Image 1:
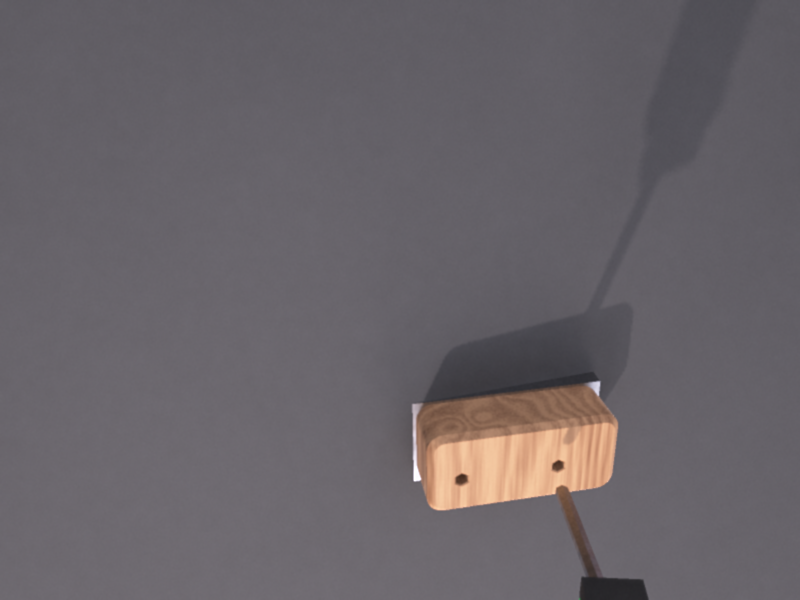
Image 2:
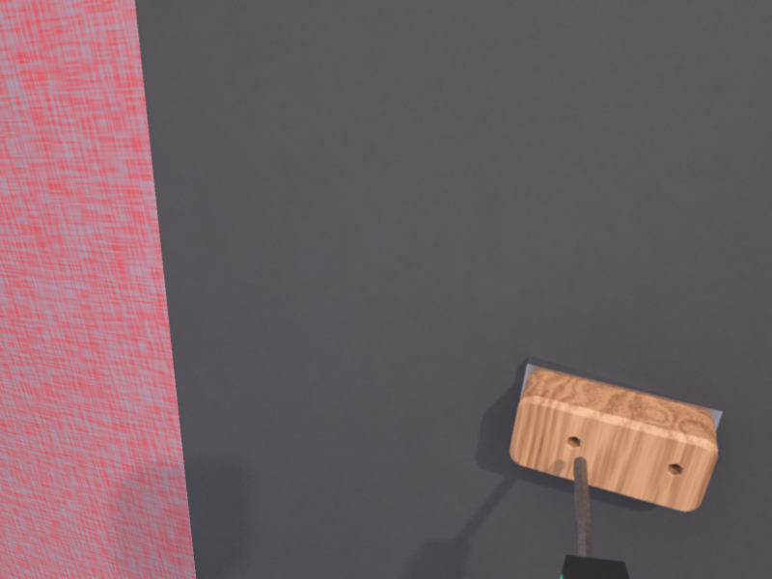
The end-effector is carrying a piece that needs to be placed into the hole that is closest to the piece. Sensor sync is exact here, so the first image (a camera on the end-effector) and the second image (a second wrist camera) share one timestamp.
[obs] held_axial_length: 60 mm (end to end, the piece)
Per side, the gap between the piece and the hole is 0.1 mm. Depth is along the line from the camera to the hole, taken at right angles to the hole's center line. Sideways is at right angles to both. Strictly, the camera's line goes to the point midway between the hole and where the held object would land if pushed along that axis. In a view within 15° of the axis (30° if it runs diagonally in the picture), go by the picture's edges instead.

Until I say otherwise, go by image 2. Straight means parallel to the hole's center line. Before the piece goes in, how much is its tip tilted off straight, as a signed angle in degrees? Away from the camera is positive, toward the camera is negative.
-3°

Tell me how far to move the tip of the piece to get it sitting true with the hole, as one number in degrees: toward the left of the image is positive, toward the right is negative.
-8°

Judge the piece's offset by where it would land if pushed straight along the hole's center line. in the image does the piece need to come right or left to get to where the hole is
left

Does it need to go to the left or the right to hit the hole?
left
